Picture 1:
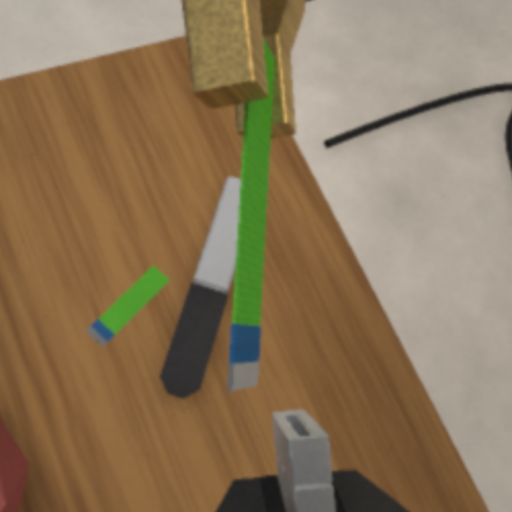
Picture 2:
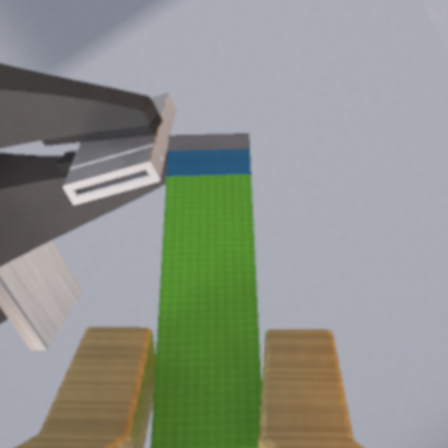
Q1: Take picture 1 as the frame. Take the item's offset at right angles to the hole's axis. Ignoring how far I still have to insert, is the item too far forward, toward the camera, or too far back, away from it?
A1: It's too far back.
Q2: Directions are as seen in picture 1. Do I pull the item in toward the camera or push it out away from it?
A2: Pull it in toward the camera, 21.0 mm.
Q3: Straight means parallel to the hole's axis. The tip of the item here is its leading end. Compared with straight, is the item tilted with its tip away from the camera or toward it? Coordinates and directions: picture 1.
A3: It's tilted with its tip toward the camera.
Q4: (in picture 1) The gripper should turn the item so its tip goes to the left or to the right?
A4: So the tip goes to the right.
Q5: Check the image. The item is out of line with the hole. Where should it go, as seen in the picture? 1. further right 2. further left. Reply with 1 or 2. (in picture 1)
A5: 1
